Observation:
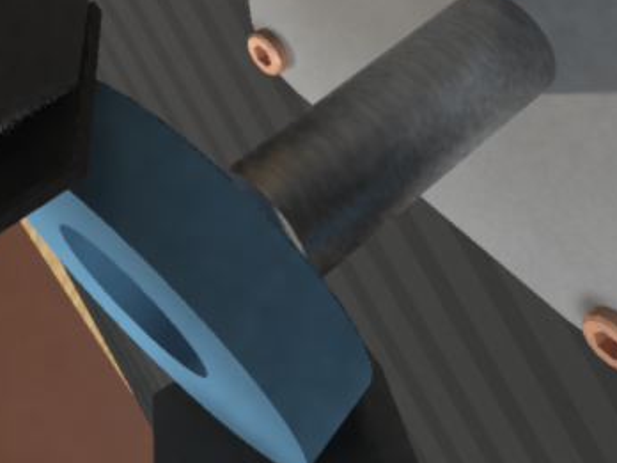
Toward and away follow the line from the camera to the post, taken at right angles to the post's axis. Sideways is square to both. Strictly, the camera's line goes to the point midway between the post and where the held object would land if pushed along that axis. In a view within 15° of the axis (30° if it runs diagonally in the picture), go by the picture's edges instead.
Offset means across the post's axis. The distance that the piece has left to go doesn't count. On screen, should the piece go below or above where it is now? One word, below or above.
below

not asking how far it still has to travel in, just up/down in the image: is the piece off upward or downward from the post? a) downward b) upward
b

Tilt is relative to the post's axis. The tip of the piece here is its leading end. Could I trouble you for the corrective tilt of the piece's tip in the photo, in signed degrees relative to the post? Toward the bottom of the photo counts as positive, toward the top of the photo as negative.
+11°

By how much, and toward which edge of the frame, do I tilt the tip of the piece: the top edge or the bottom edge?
11° toward the bottom edge
